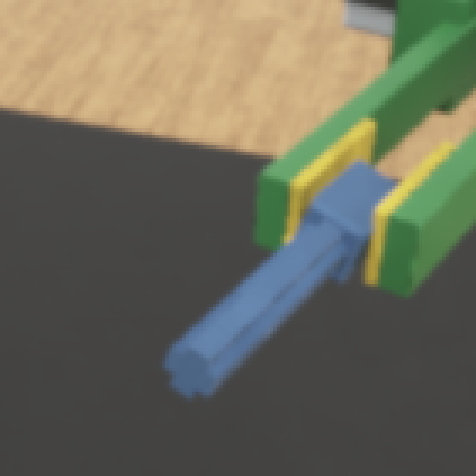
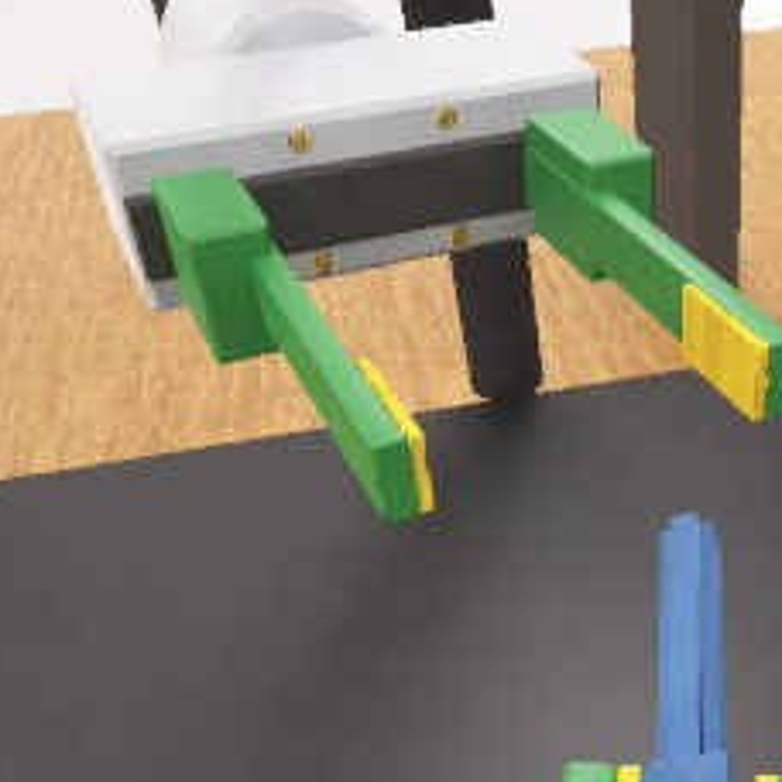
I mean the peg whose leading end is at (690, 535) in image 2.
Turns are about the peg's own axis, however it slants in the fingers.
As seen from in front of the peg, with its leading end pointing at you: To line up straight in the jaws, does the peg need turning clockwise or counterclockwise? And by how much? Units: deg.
17° counterclockwise

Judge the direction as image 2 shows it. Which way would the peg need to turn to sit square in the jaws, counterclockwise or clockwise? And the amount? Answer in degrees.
17° clockwise

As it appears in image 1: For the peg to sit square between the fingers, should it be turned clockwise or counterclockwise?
counterclockwise
